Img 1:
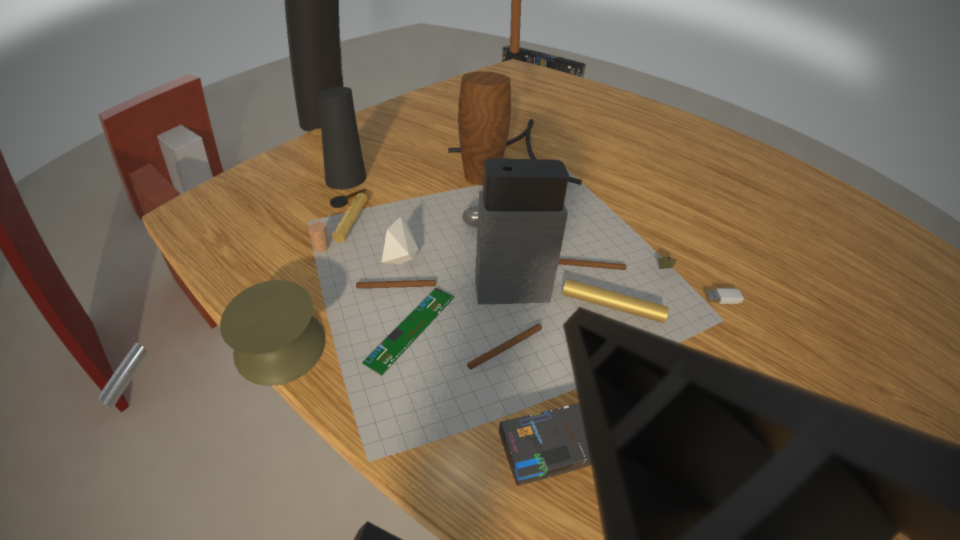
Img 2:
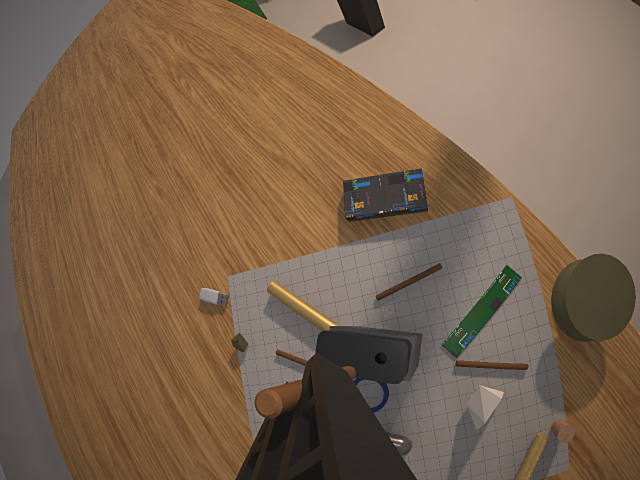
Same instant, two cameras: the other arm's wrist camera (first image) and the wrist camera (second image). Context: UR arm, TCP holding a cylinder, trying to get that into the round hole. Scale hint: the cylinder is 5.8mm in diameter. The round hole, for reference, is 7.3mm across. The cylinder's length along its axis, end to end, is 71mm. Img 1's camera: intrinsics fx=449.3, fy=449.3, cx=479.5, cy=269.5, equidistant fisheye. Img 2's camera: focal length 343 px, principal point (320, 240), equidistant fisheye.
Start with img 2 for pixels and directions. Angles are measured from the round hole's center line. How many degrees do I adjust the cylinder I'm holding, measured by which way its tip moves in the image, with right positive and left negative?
3°
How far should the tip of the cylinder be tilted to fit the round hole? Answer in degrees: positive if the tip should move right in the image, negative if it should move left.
+3°
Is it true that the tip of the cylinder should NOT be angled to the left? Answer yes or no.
yes
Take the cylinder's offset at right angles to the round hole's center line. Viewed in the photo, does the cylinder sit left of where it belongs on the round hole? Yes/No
No
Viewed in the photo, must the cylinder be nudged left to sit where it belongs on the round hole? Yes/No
Yes
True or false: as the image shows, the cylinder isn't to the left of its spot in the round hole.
True
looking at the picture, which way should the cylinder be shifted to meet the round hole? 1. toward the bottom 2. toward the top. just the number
1
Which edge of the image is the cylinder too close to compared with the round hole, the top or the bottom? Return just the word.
top
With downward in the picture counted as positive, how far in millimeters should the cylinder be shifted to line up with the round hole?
+2.3 mm
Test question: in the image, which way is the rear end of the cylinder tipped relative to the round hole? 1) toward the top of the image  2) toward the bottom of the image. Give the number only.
1
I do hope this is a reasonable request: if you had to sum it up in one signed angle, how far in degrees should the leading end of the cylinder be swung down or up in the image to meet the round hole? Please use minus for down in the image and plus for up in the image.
+2°
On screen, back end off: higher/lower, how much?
Higher, 2°
